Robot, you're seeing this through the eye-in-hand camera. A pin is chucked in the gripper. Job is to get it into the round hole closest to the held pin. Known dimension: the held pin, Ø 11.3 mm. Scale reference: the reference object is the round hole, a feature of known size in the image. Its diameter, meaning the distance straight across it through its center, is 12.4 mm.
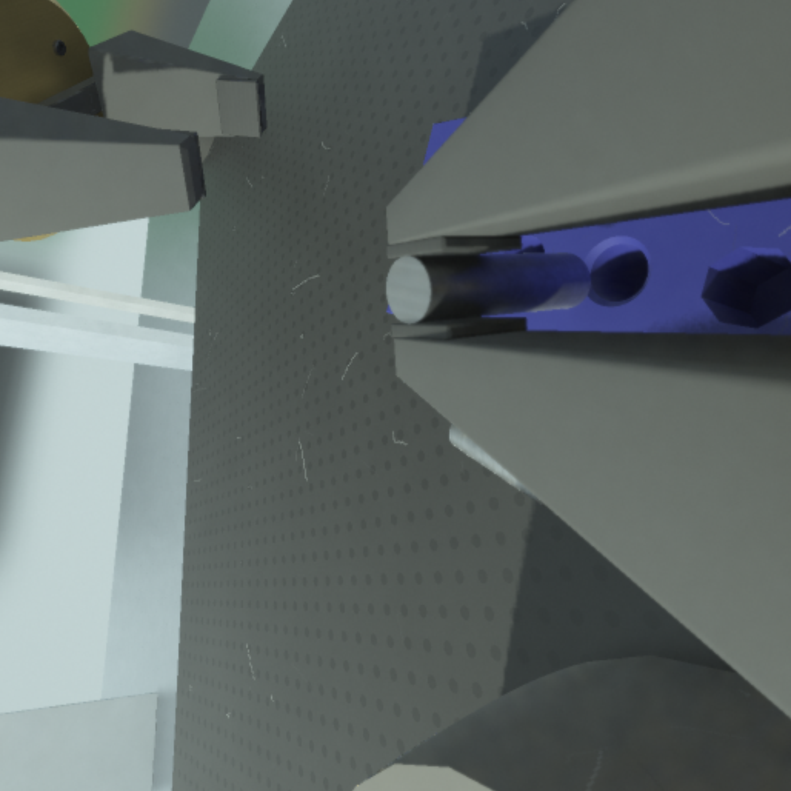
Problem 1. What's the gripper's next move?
Tilt the pin's rear end 12.8° toward the top of the picture and 5.5° further from the camera, pivoting on its tip. Move the pin 4.9 mm toward the top of the picture and 1.2 mm nearer to the camera. Then slide it straight in.

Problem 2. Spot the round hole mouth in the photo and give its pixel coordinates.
[614, 271]

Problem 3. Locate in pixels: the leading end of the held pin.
[564, 280]

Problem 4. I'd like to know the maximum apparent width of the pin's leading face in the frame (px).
56 px

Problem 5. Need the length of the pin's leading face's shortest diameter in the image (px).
50 px

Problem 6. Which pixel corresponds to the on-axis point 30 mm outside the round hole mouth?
[514, 237]

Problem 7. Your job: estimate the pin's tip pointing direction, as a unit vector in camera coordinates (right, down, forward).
[0.88, -0.05, 0.48]

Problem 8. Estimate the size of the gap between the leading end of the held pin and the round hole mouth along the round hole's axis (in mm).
11.4 mm

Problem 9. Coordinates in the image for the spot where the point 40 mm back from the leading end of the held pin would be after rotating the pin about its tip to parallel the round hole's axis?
[410, 233]

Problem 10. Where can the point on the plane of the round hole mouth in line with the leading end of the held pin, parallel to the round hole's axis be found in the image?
[599, 291]

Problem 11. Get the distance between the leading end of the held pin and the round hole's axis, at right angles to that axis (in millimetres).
5.0 mm
